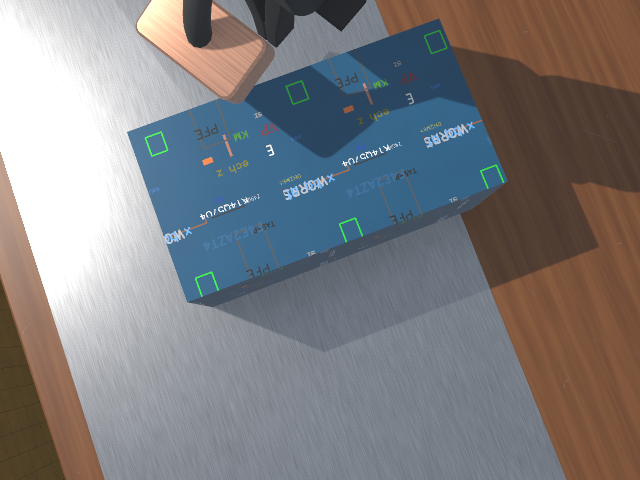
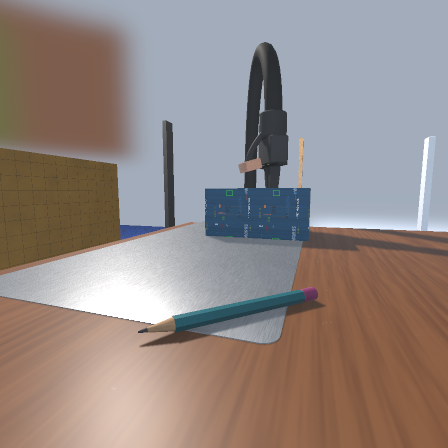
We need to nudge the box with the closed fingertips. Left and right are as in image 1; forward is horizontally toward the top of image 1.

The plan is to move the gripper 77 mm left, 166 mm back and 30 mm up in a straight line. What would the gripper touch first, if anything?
The box
